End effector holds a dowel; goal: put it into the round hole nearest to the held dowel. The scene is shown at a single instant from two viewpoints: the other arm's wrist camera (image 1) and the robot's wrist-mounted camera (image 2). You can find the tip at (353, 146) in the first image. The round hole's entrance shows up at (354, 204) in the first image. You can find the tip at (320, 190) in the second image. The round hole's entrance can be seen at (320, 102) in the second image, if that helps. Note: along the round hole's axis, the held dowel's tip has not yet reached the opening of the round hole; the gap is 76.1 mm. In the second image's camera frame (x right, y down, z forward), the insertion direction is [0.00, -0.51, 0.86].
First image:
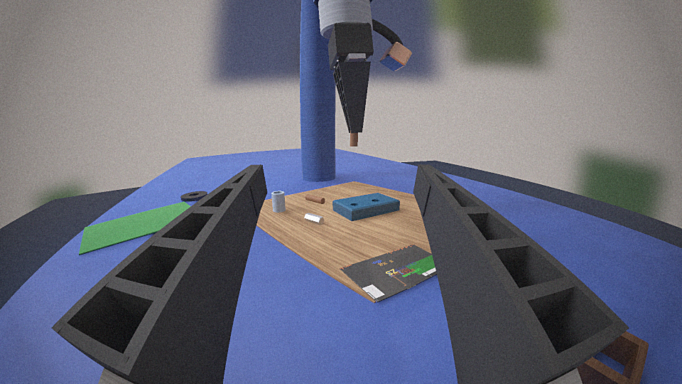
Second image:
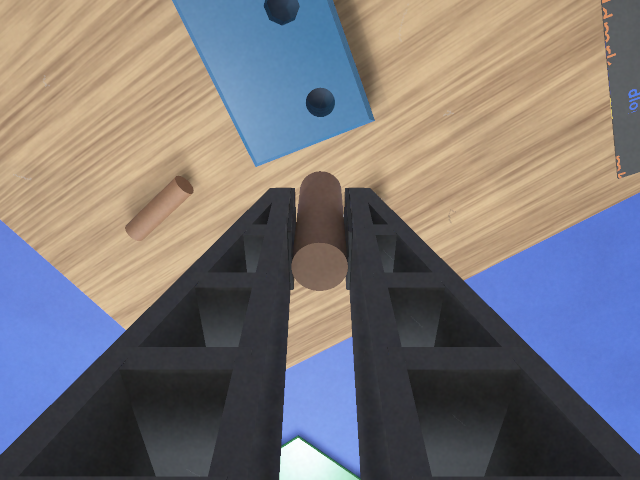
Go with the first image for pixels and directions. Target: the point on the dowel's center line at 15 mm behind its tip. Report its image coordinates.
(354, 134)
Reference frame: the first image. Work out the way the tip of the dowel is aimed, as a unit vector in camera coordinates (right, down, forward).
[-0.03, 0.97, 0.24]
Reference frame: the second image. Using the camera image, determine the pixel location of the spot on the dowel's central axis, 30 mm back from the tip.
(319, 253)
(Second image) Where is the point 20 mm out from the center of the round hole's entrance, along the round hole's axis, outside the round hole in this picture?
(320, 118)
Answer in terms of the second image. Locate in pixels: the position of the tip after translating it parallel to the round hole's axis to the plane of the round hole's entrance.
(320, 105)
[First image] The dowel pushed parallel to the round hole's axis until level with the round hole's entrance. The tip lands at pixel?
(353, 204)
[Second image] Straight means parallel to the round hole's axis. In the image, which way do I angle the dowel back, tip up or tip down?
Tip up
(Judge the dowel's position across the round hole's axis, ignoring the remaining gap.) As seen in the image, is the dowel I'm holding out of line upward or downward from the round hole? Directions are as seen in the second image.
downward
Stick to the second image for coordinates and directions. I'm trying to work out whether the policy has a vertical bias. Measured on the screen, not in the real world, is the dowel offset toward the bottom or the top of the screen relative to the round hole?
Bottom
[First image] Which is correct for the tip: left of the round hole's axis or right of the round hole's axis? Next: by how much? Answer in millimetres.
left, 0.9 mm
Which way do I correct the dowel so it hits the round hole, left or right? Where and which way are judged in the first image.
right
